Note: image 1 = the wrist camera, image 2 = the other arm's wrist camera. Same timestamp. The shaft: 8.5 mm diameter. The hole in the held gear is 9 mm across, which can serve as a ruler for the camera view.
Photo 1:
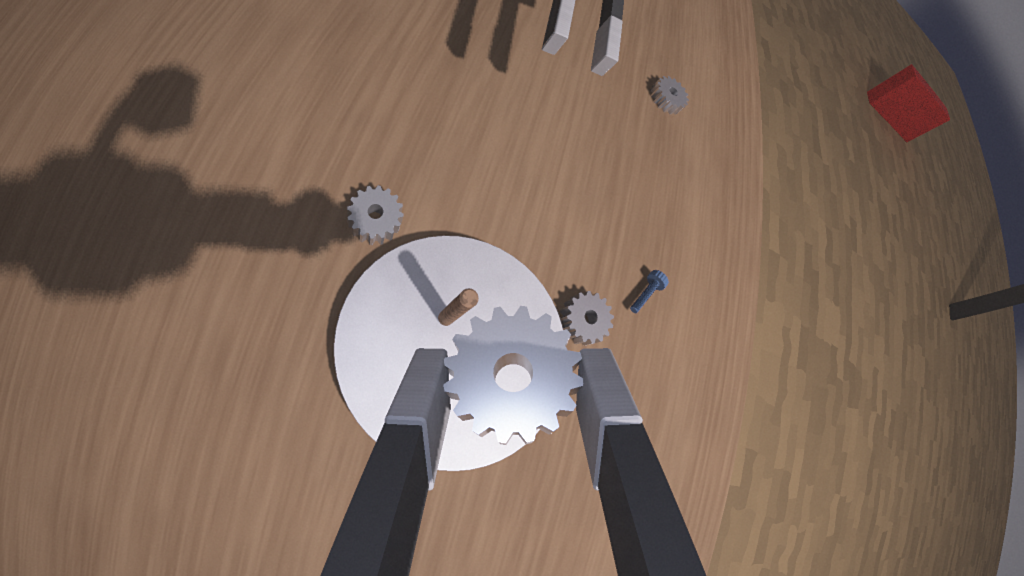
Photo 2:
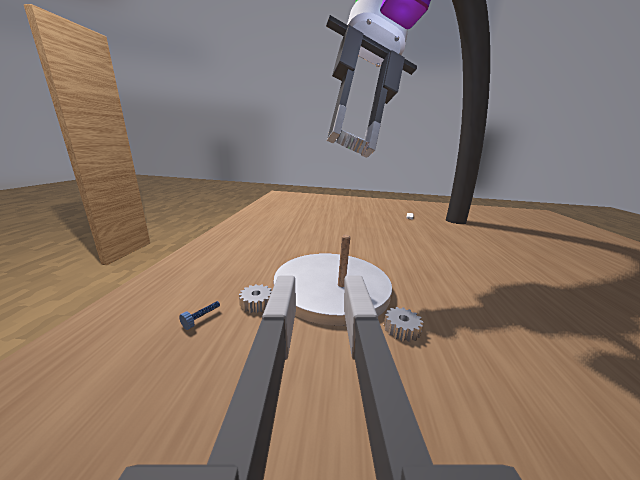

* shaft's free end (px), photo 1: (469, 297)
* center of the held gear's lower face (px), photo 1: (513, 381)
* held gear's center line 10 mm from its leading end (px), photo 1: (513, 374)
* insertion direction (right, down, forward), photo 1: [-0.32, 0.23, 0.92]
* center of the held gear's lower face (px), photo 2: (349, 148)
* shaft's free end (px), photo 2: (346, 235)
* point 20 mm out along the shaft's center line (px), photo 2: (348, 216)
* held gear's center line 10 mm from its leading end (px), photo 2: (354, 138)
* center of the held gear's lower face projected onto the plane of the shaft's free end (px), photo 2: (343, 223)
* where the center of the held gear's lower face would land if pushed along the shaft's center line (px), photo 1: (451, 387)
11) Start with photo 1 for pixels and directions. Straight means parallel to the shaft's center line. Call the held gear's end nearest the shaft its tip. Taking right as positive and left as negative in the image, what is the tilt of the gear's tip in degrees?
18°
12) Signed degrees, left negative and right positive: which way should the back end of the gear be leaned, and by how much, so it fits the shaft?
+18°
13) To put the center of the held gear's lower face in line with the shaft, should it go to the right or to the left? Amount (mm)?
right, 7 mm
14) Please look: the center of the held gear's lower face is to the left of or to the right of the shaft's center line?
left
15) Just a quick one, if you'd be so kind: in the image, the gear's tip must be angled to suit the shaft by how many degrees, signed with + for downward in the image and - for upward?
-8°
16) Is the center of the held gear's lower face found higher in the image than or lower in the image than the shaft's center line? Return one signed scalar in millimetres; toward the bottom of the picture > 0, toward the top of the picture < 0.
38
